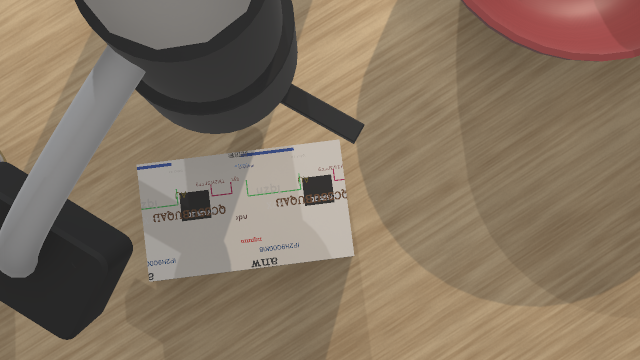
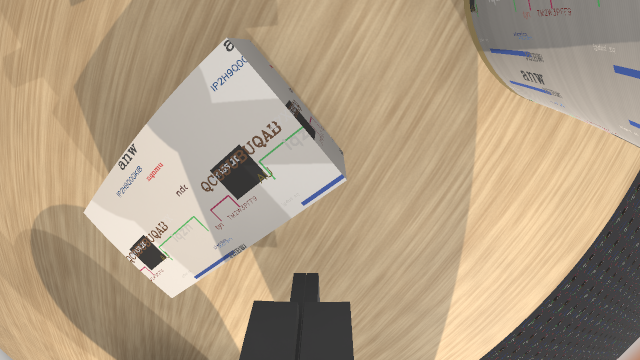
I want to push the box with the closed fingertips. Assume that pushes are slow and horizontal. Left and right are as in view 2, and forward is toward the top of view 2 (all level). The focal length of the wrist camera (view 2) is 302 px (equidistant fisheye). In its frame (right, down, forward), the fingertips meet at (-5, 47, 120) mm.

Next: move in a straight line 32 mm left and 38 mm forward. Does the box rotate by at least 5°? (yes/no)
no

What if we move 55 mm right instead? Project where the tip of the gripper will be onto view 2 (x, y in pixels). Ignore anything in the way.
(435, 288)

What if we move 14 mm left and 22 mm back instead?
(279, 321)

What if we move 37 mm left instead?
(223, 286)
